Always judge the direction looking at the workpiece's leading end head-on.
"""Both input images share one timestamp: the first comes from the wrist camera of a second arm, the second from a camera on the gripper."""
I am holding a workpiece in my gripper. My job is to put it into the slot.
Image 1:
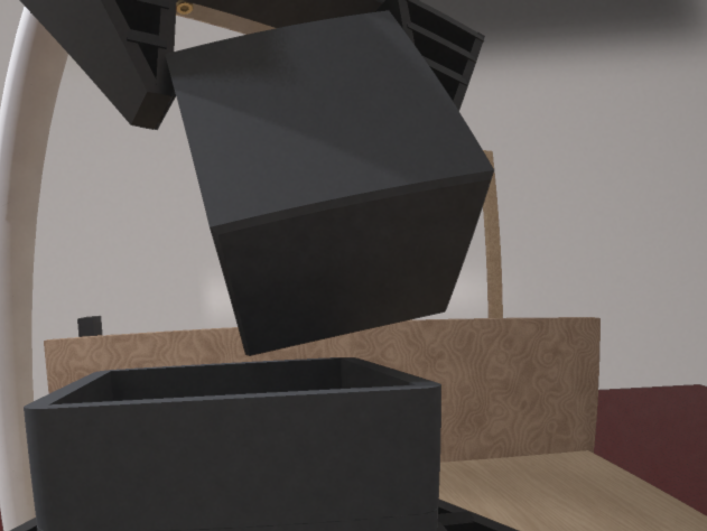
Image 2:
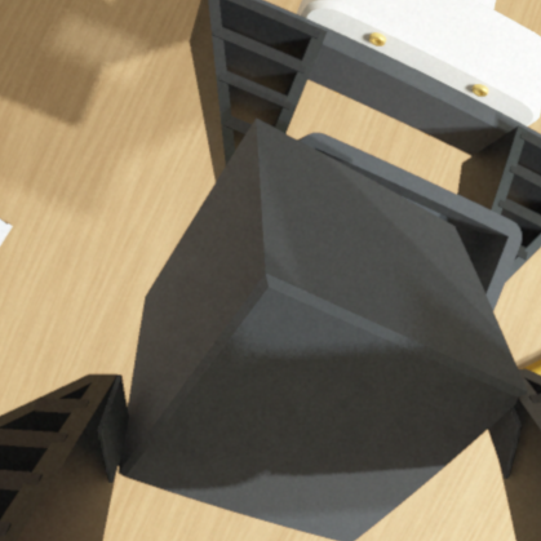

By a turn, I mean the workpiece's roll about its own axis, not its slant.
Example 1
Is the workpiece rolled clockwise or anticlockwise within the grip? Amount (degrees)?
anticlockwise, 33°
